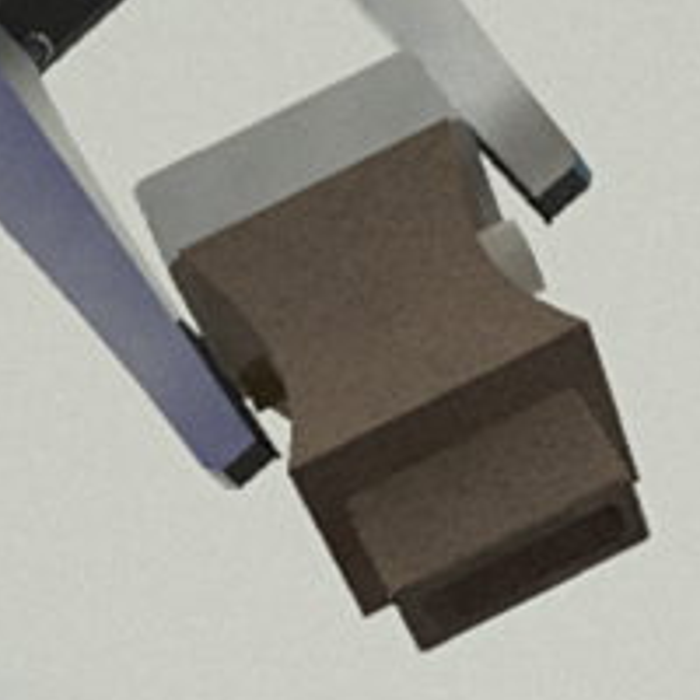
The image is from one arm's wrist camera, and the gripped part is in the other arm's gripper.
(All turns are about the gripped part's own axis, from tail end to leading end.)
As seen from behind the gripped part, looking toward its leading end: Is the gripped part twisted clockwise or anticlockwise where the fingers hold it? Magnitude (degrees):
14.0 deg anticlockwise

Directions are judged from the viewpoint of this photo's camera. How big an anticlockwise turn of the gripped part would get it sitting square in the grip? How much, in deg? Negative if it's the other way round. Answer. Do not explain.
14.0

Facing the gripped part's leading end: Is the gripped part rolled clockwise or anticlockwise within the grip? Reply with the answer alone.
clockwise
